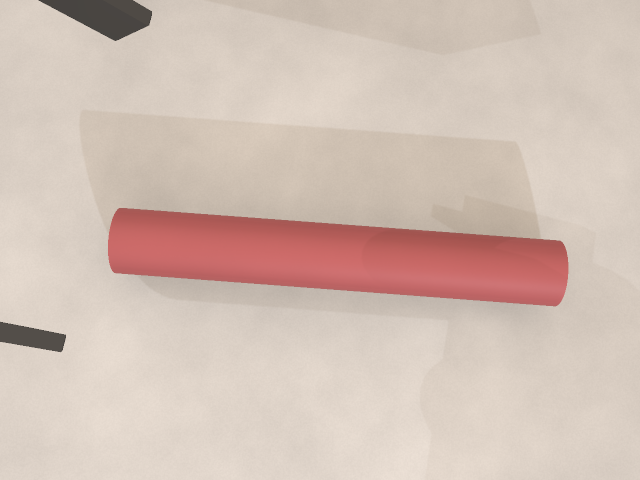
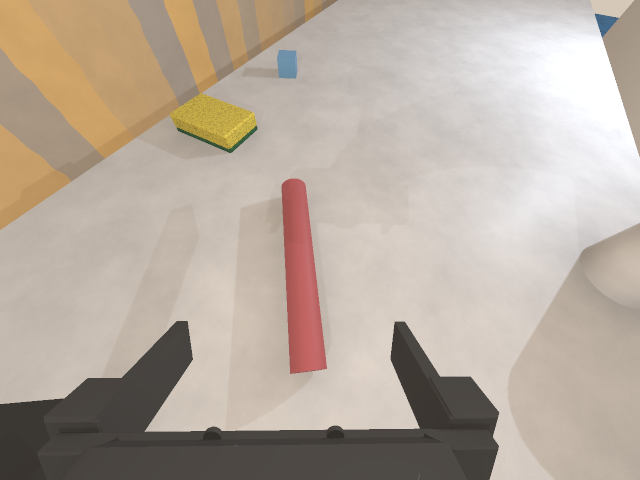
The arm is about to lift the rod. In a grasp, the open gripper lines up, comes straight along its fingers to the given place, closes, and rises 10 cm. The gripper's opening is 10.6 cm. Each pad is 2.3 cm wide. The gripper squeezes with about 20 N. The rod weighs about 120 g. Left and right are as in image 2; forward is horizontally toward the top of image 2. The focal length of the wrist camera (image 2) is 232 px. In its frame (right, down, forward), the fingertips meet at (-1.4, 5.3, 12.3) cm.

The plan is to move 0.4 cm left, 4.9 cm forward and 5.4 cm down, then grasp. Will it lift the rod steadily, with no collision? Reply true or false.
false
